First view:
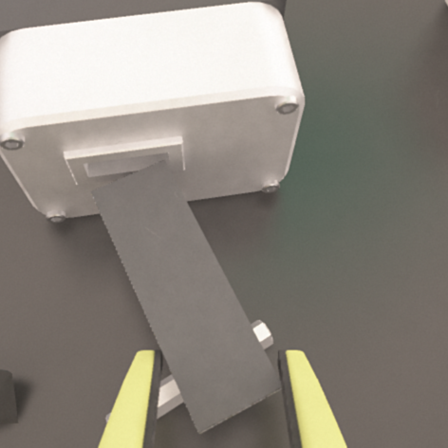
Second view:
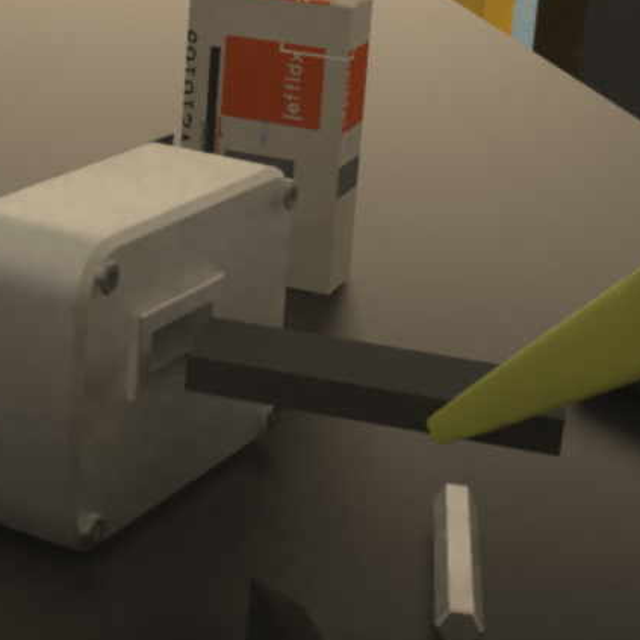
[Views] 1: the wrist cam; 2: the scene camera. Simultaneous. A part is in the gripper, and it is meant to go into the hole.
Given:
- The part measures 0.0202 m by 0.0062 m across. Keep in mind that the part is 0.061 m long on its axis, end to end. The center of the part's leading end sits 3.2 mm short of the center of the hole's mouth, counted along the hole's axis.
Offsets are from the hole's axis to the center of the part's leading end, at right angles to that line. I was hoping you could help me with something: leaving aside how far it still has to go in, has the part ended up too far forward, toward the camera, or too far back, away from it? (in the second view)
back
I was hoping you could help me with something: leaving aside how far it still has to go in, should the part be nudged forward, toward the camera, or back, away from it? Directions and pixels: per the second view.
forward
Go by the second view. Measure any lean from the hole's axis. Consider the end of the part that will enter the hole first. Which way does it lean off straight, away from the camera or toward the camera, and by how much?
Toward the camera, 17°
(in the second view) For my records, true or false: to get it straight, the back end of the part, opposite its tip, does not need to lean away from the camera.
True
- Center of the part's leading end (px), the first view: (129, 180)
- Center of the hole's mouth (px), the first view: (127, 165)
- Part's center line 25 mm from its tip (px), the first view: (170, 264)
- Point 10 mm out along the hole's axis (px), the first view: (131, 200)
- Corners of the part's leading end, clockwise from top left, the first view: (90, 191), (164, 159), (165, 169), (94, 200)
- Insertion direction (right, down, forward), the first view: [-0.15, -0.87, 0.47]
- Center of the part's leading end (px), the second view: (197, 352)
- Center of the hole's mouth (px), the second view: (182, 335)
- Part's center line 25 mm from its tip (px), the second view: (343, 377)
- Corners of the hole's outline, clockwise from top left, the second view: (152, 332), (213, 299), (210, 339), (149, 373)
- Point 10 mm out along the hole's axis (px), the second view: (233, 349)
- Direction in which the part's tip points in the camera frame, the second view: [-0.96, -0.13, 0.25]
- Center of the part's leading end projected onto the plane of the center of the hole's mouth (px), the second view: (181, 347)
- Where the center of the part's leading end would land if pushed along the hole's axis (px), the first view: (128, 169)
